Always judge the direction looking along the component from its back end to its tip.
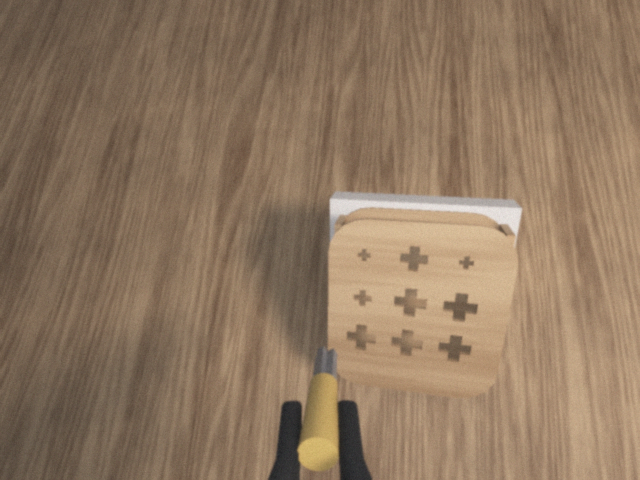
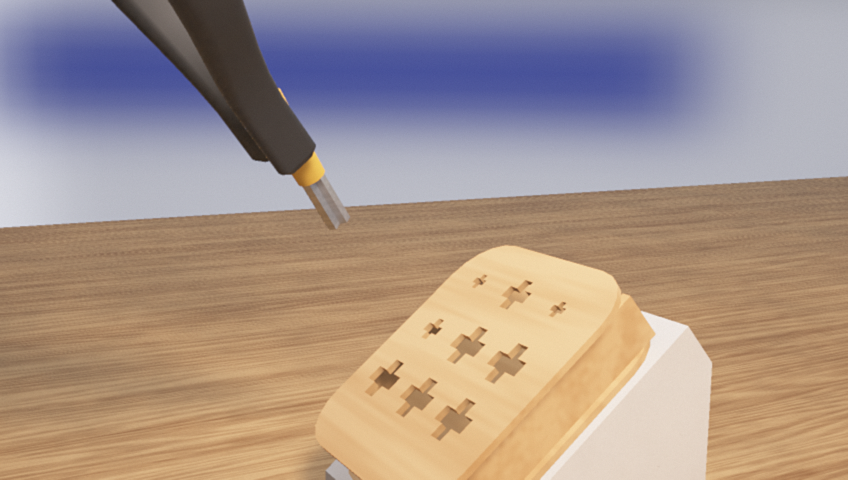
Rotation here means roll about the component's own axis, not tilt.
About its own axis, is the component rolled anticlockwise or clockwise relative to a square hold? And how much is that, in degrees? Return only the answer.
anticlockwise, 31.1°

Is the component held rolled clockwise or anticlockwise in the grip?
anticlockwise
